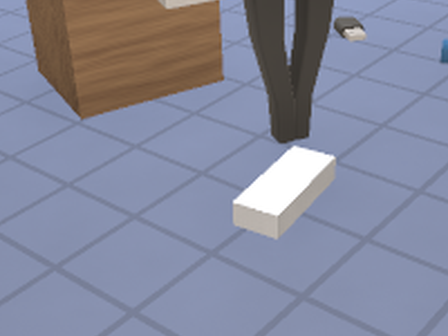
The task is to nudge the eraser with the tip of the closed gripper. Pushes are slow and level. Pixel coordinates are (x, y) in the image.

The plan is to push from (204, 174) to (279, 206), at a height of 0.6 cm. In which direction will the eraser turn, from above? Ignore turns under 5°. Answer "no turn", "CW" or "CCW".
CCW
